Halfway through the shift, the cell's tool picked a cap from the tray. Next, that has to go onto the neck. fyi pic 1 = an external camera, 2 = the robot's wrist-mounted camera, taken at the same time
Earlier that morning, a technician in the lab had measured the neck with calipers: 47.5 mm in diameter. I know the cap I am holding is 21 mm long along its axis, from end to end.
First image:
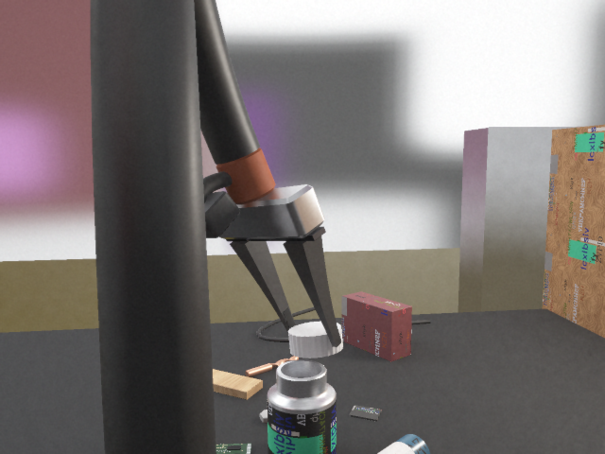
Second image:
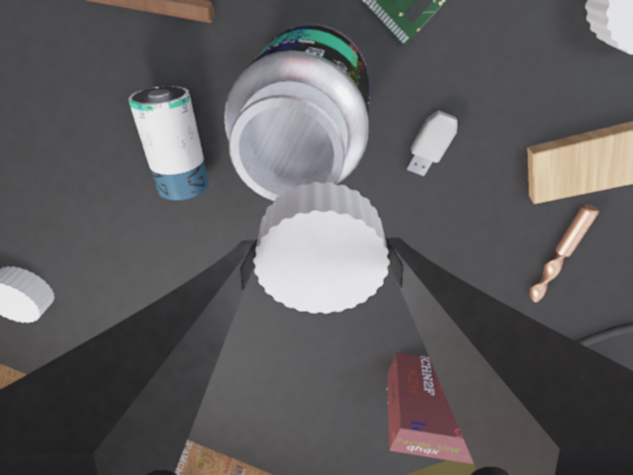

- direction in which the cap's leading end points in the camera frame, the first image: [0.10, 0.99, 0.07]
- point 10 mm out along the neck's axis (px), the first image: (301, 359)
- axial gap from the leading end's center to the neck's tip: 6.0 mm
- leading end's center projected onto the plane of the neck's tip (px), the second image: (322, 227)
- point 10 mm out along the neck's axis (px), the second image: (281, 167)
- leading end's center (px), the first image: (316, 349)
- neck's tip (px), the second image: (286, 155)
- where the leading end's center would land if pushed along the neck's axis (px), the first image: (316, 354)

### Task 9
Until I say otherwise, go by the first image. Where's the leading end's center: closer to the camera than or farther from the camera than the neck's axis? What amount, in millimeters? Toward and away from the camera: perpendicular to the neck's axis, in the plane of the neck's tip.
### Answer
34.8 mm farther

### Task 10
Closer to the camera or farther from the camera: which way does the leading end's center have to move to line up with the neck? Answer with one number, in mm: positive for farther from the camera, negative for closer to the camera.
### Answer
-34.8

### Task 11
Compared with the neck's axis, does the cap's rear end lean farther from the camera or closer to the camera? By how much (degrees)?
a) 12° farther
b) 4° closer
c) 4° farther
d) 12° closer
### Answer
c

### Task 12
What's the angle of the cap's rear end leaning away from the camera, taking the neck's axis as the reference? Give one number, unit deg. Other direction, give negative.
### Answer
4
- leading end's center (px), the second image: (320, 235)
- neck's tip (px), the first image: (301, 369)
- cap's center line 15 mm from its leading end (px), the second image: (321, 257)
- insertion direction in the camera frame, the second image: [0.11, -0.62, 0.78]
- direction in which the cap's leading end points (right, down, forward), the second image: [0.00, -0.60, 0.80]
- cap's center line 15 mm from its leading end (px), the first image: (315, 334)
